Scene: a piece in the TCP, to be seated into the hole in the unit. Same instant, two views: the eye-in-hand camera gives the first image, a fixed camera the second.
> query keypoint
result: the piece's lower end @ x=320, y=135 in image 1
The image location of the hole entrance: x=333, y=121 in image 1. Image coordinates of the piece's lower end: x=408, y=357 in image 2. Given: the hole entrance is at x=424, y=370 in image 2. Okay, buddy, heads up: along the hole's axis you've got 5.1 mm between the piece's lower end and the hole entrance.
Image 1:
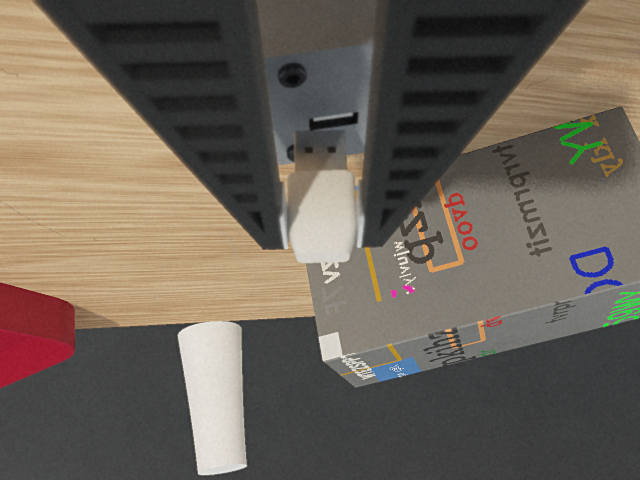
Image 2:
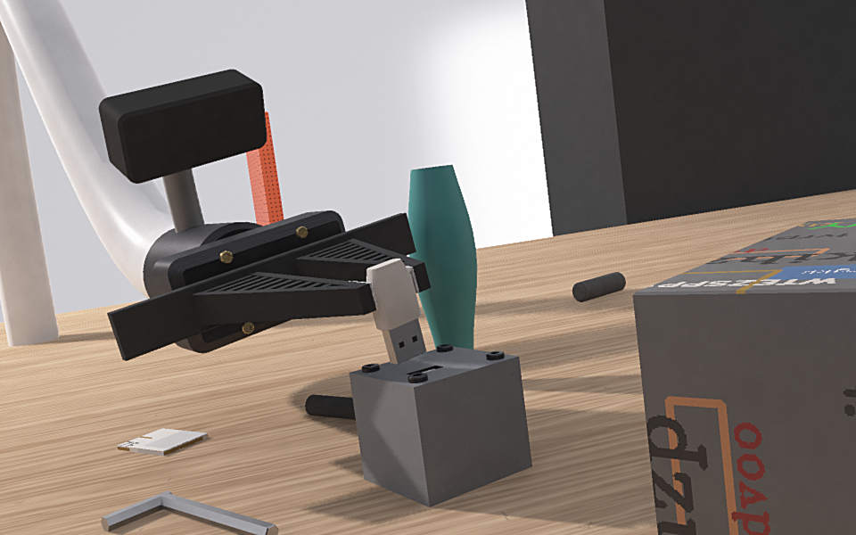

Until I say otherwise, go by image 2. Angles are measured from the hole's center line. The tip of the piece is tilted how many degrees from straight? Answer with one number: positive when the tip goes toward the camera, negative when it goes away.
-5.2°

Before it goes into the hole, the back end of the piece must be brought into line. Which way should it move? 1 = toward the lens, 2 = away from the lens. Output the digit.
2

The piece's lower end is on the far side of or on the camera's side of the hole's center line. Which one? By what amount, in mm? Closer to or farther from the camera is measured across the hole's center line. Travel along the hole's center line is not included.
Camera's side, 0.6 mm

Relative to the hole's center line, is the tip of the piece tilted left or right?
Right

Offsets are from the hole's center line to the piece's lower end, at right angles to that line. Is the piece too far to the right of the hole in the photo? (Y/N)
N

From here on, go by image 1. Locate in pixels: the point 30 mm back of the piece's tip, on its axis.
x=322, y=249

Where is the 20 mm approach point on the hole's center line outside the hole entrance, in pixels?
x=349, y=190

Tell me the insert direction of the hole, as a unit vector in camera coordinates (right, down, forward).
[-0.18, -0.88, 0.45]

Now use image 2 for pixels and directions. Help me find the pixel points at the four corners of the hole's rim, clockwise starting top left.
x=405, y=373, x=435, y=365, x=444, y=366, x=413, y=375

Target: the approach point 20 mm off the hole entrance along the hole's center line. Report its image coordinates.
x=416, y=310

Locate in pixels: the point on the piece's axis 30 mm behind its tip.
x=385, y=269

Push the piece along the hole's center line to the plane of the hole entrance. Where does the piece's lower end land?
x=410, y=372

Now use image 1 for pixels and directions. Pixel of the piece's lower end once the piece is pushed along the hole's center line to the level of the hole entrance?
x=316, y=118
